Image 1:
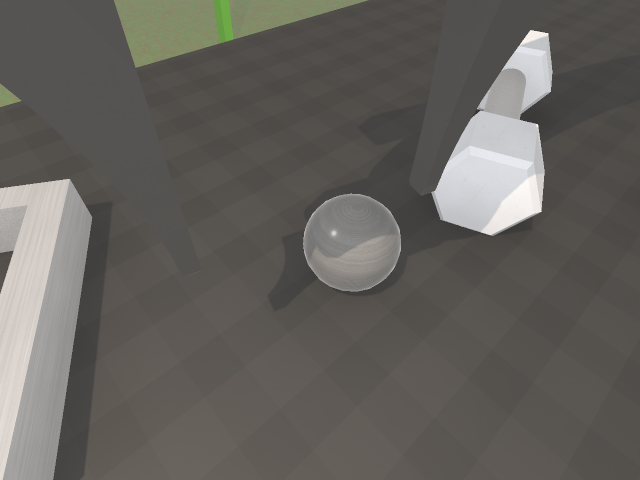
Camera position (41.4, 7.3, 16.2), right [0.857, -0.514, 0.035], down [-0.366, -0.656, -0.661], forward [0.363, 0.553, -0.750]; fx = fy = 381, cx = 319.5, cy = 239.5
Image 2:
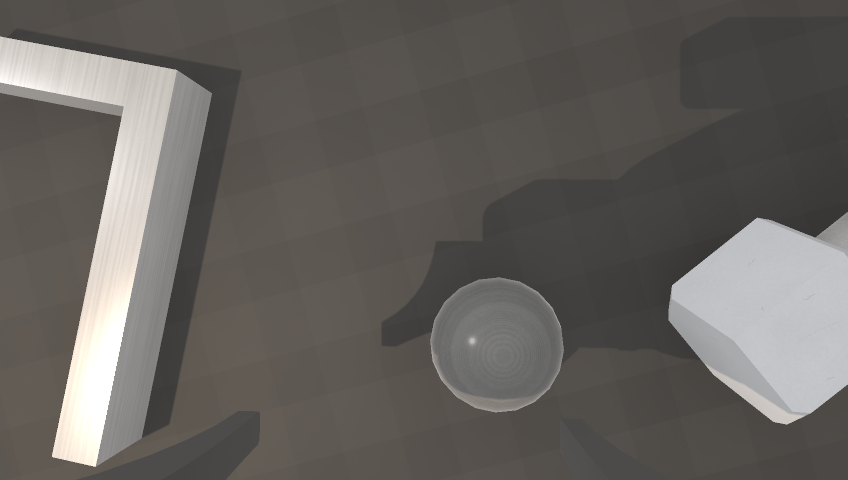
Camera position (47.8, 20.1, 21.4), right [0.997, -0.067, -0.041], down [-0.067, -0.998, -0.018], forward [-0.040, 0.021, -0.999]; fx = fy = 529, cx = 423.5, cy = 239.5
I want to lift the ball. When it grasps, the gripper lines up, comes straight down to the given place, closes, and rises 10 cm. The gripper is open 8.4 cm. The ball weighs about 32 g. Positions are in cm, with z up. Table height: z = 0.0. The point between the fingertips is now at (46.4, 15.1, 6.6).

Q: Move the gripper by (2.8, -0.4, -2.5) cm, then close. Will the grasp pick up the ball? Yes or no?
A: No
